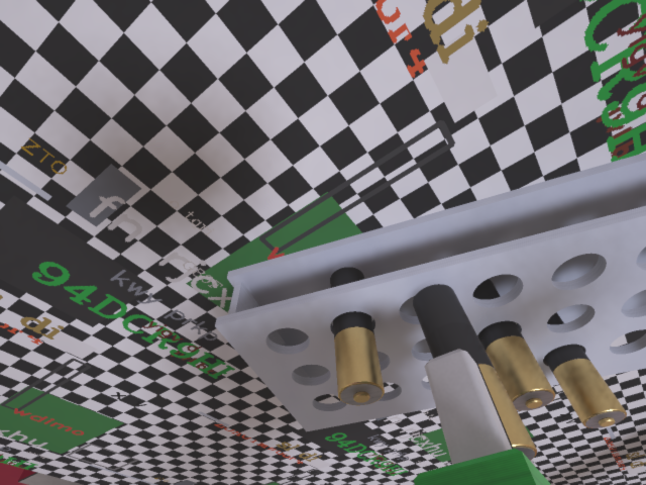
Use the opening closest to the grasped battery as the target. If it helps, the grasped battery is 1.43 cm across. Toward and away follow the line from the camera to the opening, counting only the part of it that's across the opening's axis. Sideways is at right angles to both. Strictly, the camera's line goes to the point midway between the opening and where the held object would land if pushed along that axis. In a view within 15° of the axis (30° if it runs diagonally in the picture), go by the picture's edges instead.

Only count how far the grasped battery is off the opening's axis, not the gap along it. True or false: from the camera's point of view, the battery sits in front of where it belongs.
True
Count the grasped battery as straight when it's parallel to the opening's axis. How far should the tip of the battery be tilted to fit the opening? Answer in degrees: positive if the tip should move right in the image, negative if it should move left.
+3°
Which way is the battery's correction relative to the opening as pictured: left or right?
Left
